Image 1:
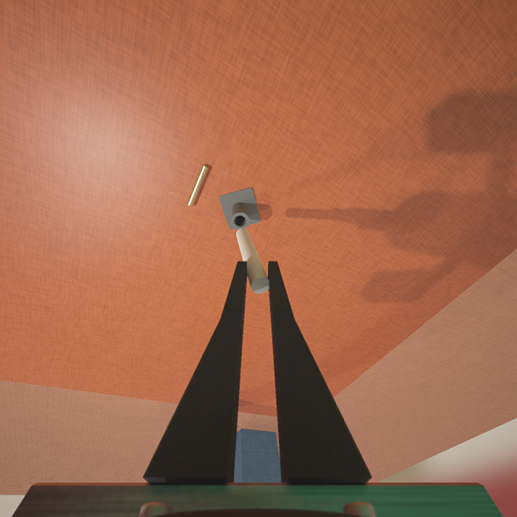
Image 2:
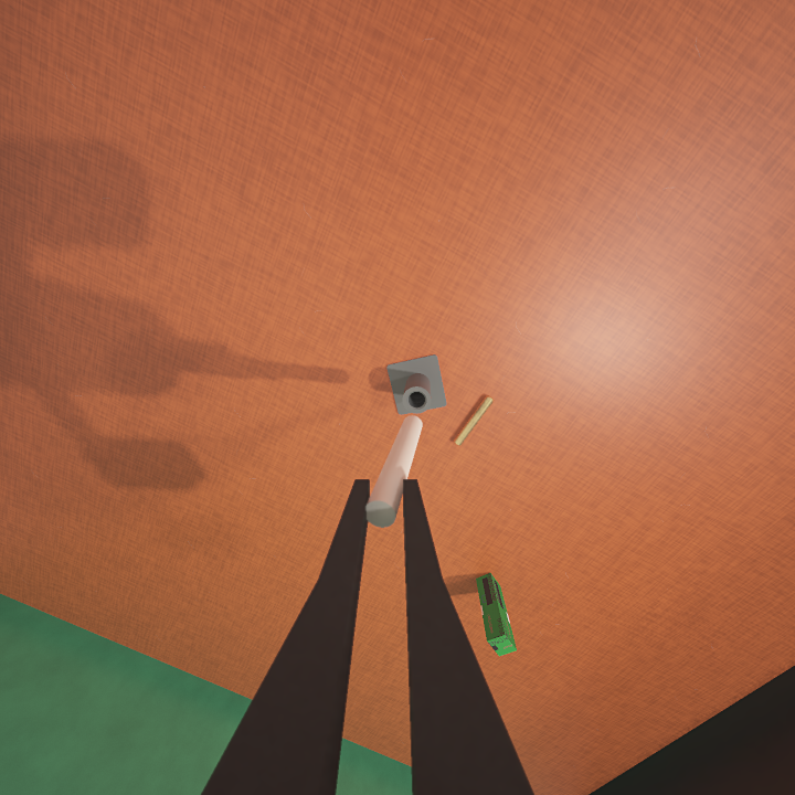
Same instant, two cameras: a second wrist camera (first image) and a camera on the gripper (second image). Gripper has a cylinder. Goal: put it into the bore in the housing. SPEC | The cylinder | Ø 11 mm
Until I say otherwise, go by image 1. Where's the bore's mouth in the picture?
(240, 221)
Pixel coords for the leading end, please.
(242, 234)
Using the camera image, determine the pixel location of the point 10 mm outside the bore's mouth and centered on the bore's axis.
(240, 225)
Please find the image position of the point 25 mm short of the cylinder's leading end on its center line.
(246, 246)
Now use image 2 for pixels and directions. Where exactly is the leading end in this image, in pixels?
(412, 424)
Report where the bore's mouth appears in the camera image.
(416, 400)
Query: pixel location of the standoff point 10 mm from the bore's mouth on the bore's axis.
(416, 405)
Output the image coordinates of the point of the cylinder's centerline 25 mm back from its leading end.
(405, 444)
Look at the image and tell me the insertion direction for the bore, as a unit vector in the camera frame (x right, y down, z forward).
[0.09, -0.33, 0.94]
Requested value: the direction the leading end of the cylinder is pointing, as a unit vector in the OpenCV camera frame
[0.19, -0.34, 0.92]
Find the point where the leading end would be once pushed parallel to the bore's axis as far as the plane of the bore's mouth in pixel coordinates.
(414, 403)
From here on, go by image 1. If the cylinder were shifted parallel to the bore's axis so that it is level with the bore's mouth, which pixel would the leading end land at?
(241, 219)
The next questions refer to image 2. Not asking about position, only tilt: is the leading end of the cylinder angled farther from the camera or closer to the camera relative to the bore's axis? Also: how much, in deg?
1 deg closer
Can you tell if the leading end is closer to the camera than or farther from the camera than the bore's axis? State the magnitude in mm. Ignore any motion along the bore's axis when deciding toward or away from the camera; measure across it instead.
2.0 mm farther
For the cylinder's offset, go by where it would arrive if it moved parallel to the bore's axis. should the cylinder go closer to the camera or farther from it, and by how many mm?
closer to the camera, 2.0 mm
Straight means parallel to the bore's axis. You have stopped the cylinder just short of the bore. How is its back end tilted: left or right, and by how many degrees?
Left, 6°
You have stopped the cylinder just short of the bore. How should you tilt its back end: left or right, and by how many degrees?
Right, 6°
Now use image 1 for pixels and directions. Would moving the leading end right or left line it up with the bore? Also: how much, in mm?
1.2 mm left
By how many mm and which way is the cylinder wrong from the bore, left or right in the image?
1.2 mm right
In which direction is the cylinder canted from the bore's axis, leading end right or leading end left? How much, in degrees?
6 deg left
